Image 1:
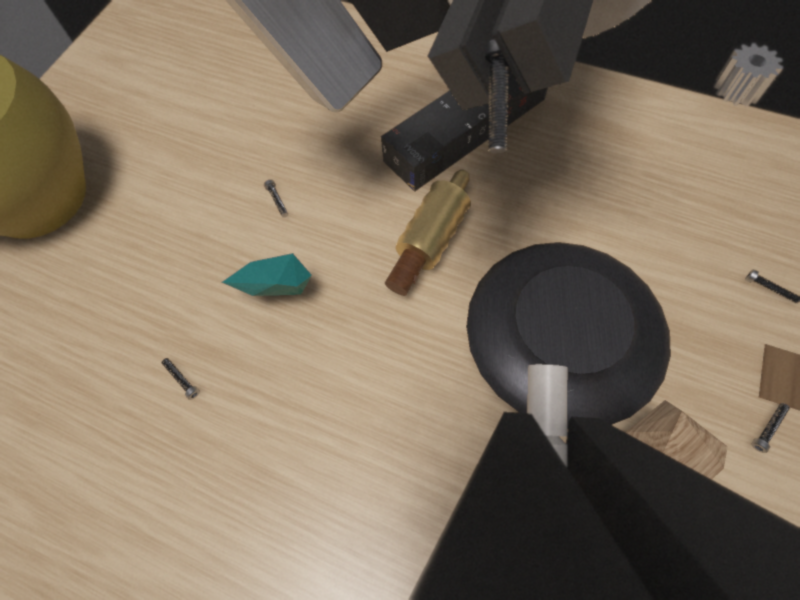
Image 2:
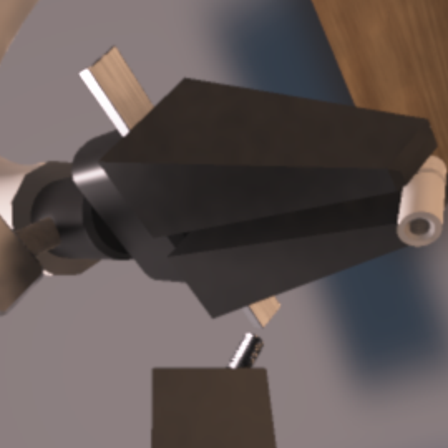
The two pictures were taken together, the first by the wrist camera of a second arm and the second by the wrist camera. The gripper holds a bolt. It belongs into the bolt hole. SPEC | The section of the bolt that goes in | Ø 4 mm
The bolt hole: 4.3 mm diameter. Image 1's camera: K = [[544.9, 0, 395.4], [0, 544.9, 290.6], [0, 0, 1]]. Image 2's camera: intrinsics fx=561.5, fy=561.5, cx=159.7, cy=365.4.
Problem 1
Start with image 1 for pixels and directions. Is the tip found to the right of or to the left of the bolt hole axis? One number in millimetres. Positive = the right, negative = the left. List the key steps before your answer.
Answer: Tip at (497, 150), bolt hole at (547, 366)
Gap along the axis ≈ 43.3 mm
Pushed straight in, it lands at (490, 353)
Its miss has a component of 56.6 px to the left
Scale that way ≈ 4.79 px/mm
Offset = 56.6 / 4.79 = 11.8 mm
Final answer: -11.8
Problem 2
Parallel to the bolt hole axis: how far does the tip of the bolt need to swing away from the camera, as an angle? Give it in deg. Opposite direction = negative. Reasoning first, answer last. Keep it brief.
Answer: Tip at (497, 150)
20 mm back along its center line: (499, 58)
If it were straight, that would be at (500, 67)
The difference has a component of 9.9 px nearer to the camera
At about 2.83 px/mm, that's 9.9 / 2.83 = 3.5 mm
Its rear end leans asin(3.5 / 20) = 10° that way, so its tip points further from the camera
Final answer: -10
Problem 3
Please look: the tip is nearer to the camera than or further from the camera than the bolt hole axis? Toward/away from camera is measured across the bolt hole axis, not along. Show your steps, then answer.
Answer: Image 1: tip at (497, 150), bolt hole at (547, 366)
Image 2: tip at (253, 341), bolt hole at (419, 229)
Let g be the gap along the axis, d the offset away from image 1's camera, and s the offset to the right in image 1
s ≈ -11.8 mm
In image 1 it looks 45.3 mm out along the axis: 1.0 g - 0.09 d = 45.3
In image 2 it looks -24.6 mm across the axis (right is positive): 0.98 d + 0.2 s = -24.6
Solving: g = 43.3 mm, d = -22.7 mm
Final answer: Nearer
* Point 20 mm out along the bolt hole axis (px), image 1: (548, 282)
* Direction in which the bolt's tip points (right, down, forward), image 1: [-0.03, 1.00, -0.04]
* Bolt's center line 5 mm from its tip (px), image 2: (242, 361)
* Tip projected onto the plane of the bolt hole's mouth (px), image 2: (300, 202)
